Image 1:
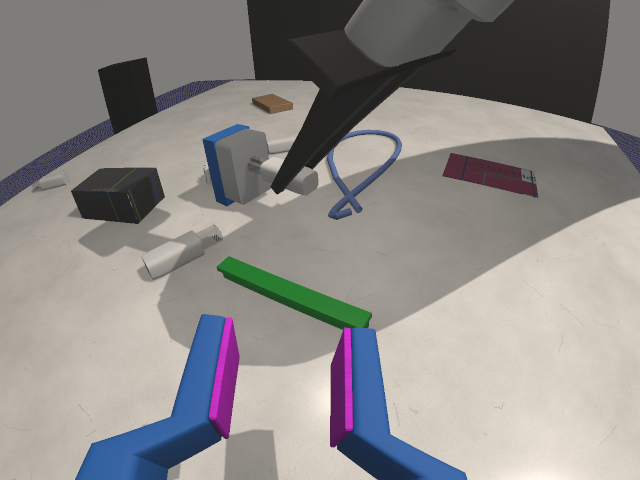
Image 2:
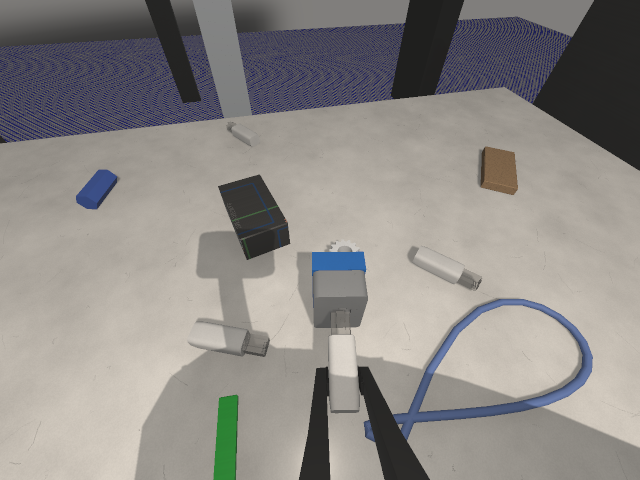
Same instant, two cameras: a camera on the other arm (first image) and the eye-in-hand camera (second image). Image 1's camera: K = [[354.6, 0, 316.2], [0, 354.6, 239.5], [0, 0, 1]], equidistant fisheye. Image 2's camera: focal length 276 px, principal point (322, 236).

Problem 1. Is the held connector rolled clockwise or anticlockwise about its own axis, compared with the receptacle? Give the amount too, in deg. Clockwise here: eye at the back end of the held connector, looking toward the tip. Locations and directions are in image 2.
1.6° anticlockwise

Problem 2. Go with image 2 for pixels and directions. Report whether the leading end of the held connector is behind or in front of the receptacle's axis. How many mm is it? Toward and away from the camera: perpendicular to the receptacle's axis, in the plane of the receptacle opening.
1.5 mm in front

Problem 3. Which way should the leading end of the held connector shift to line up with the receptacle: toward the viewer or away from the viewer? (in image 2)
Away
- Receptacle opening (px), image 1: (254, 163)
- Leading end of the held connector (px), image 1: (254, 163)
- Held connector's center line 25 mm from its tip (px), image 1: (279, 172)
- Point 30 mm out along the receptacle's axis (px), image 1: (284, 173)
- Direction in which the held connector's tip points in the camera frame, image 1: [-0.77, -0.36, 0.52]
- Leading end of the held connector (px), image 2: (339, 314)
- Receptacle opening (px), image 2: (341, 311)
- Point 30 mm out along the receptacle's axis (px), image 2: (345, 361)
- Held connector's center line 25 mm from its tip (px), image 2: (342, 355)
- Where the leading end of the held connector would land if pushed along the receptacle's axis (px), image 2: (339, 311)
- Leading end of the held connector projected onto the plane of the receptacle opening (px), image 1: (252, 162)

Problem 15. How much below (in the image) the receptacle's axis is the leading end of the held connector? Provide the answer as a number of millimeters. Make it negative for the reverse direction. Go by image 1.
-0.3
